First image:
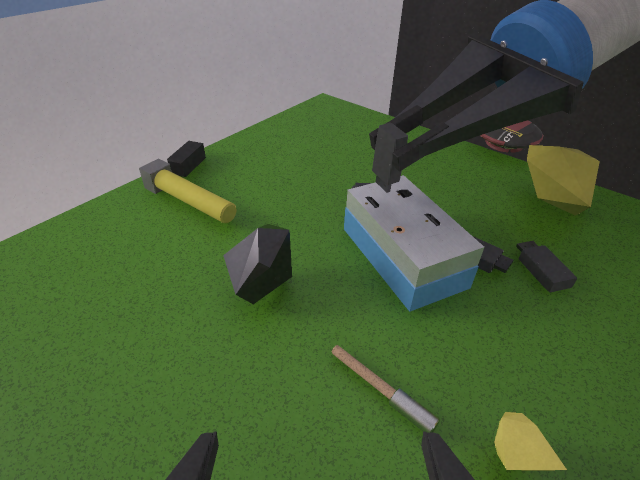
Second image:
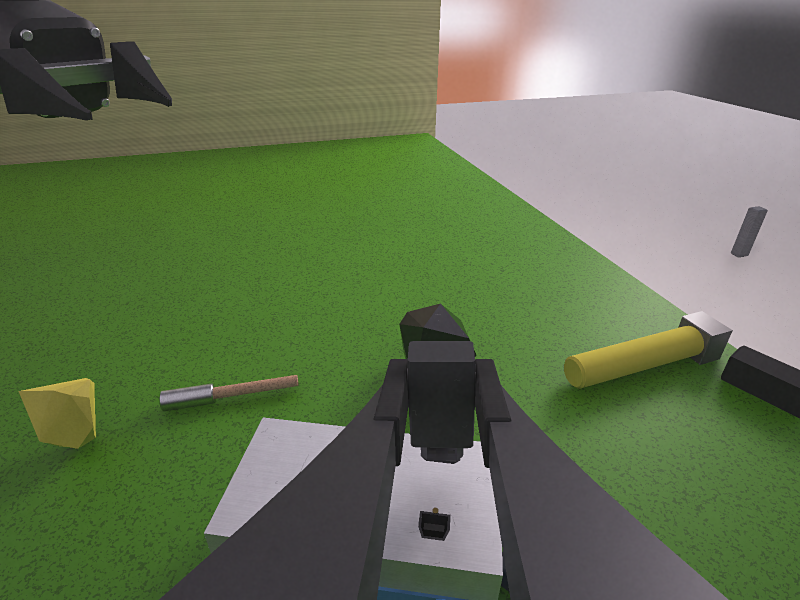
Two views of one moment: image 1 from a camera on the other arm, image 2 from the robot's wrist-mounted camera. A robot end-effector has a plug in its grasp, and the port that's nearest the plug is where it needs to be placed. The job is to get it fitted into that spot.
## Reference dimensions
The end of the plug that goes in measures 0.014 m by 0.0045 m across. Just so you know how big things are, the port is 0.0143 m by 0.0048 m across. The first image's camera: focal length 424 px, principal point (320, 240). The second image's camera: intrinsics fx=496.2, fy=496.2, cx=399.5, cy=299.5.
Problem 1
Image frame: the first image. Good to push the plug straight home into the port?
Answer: Not yet. Swing the plug's top 3° away from the camera, pivoting on its leading end. Twist it 4° clockwise, as seen from its top. Move the plug 6.1 mm left and 5.1 mm towards the camera. Then slide it straight in.
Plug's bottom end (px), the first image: (383, 186)
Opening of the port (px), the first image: (372, 201)
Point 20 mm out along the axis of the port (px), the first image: (375, 177)
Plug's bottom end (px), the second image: (442, 455)
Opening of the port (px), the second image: (440, 457)
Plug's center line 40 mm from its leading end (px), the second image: (441, 361)
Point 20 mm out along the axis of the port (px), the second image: (443, 417)
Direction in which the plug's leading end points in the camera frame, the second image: [0.05, 0.85, 0.52]
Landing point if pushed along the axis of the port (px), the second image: (440, 475)
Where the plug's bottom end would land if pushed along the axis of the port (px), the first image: (381, 198)
